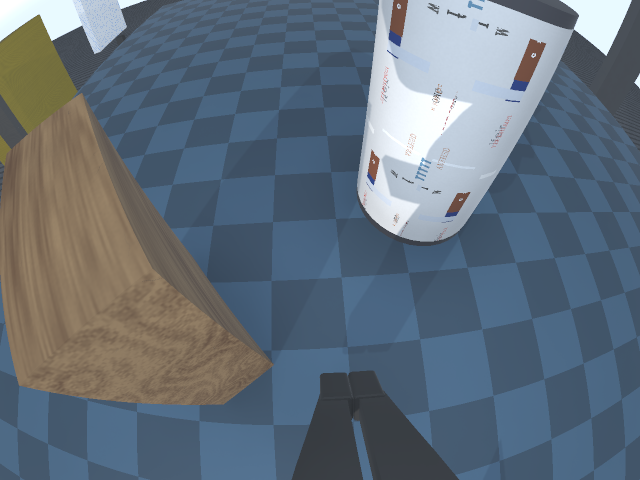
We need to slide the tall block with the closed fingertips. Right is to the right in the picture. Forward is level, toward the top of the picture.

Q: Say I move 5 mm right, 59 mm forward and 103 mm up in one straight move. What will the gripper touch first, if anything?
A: Nothing

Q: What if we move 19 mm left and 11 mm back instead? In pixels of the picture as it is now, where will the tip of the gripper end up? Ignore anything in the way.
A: [297, 410]

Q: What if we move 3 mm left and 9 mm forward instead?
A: [339, 360]

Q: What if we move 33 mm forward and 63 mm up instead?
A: [364, 217]
